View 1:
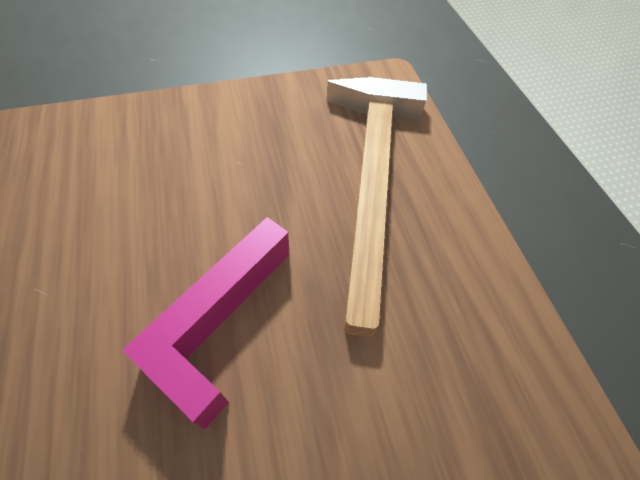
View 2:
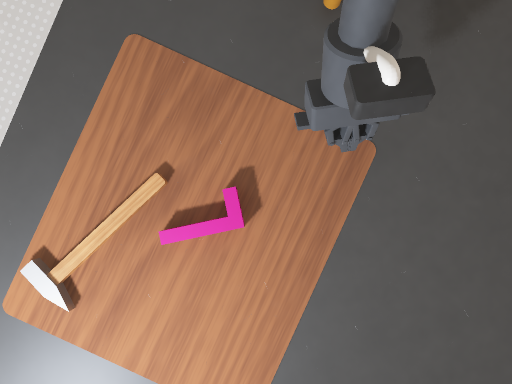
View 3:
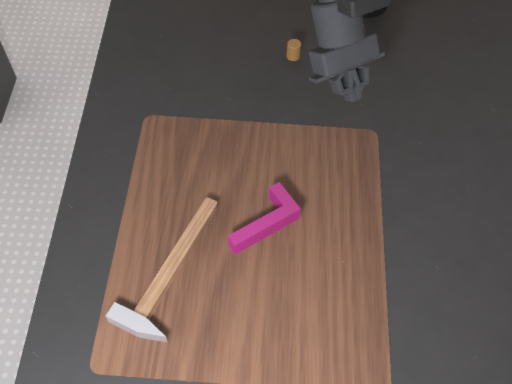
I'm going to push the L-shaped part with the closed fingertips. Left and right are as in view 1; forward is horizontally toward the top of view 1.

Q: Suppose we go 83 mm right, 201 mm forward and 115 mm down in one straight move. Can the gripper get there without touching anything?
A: No.
